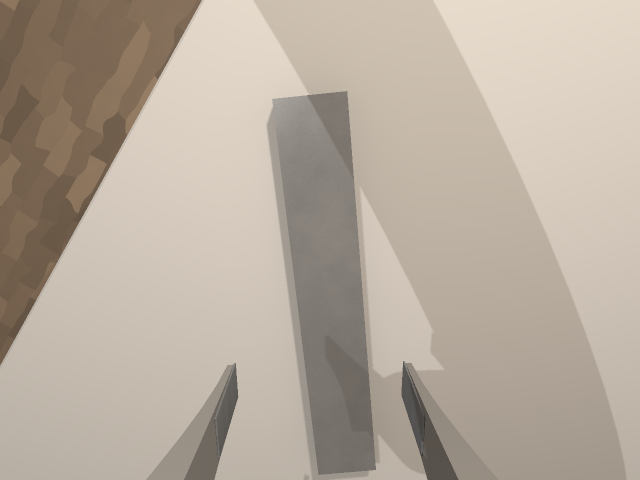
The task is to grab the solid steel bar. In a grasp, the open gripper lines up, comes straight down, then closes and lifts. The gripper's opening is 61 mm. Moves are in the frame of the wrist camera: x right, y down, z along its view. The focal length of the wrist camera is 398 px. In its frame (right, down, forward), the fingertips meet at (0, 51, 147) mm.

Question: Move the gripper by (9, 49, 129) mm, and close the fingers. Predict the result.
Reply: It swings in the fingers, since they grip too far from its center of mass.

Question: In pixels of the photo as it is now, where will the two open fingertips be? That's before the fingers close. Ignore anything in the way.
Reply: (289, 385) and (377, 384)

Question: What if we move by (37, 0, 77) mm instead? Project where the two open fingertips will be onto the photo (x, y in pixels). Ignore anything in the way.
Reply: (332, 331) and (440, 330)

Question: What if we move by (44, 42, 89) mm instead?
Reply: (343, 398) and (445, 396)

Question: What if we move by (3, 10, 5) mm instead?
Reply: (246, 401) and (406, 399)

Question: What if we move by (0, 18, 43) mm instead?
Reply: (256, 386) and (384, 384)
